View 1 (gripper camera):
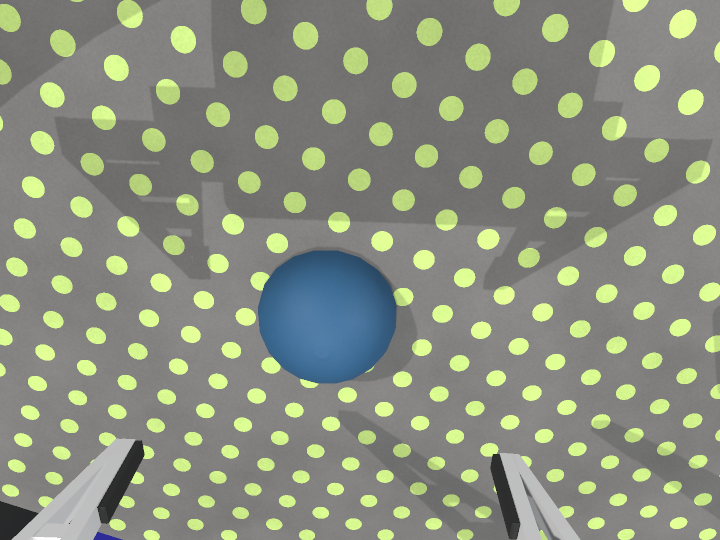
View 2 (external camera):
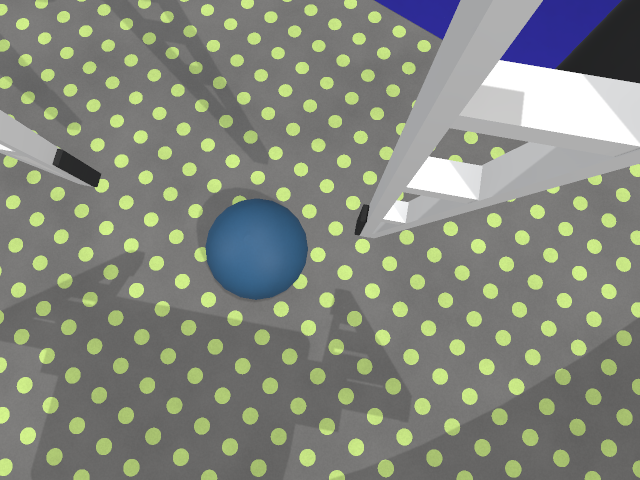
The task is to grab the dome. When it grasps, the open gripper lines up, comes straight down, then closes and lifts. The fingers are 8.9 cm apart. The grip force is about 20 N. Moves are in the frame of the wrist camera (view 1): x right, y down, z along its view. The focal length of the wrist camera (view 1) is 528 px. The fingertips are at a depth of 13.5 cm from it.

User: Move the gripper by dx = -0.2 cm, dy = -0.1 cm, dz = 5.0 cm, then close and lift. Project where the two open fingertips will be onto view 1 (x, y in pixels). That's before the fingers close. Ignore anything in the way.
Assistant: [197, 397] and [451, 406]

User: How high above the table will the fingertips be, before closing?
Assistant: 1.7 cm

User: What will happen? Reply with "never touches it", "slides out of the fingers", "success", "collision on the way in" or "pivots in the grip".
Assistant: never touches it

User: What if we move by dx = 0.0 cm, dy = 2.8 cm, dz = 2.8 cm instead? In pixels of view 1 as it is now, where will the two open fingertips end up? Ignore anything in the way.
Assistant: [181, 505] and [468, 516]

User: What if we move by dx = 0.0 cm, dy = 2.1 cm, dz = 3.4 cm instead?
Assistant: [187, 478] and [464, 488]

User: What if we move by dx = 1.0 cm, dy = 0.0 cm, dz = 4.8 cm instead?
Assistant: [229, 400] and [484, 410]
